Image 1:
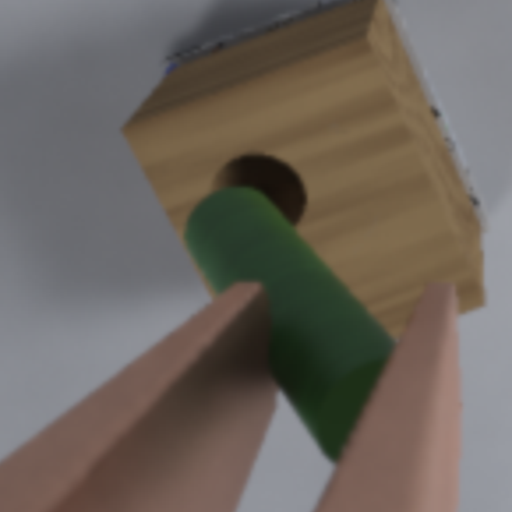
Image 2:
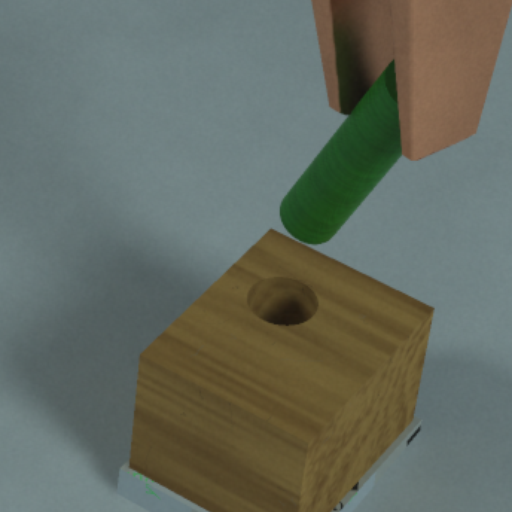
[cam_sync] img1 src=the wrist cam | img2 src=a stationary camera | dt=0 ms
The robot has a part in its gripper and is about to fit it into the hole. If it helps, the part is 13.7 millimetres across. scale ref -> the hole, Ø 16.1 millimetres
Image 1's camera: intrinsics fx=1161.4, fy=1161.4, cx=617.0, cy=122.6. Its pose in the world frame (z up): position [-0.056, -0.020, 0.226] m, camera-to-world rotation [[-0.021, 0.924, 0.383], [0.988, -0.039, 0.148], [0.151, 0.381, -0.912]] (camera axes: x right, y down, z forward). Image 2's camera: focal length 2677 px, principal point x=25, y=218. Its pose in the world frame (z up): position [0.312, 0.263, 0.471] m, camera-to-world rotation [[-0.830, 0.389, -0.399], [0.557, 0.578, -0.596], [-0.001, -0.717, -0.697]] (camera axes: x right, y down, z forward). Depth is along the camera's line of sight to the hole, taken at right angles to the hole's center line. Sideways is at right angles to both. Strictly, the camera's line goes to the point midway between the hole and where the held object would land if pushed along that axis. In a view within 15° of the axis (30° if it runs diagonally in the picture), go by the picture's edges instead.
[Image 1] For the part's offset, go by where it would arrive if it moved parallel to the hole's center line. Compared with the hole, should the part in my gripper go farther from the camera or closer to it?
It should go farther from the camera.

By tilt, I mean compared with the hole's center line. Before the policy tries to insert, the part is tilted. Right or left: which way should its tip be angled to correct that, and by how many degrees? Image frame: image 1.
Right, 22.4 degrees

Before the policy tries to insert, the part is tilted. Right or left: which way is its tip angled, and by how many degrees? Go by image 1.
Left, 22.4 degrees
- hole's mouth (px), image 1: x=258, y=197
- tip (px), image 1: x=231, y=229
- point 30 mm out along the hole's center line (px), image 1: x=225, y=275
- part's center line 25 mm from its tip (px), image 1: x=282, y=294
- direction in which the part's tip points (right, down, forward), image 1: [-0.54, -0.27, 0.80]
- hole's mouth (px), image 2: x=282, y=301
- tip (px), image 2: x=309, y=216
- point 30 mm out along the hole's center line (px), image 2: x=296, y=199
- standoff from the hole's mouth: 23.1 mm
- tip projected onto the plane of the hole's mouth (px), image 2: x=297, y=294
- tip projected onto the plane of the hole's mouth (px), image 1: x=256, y=174
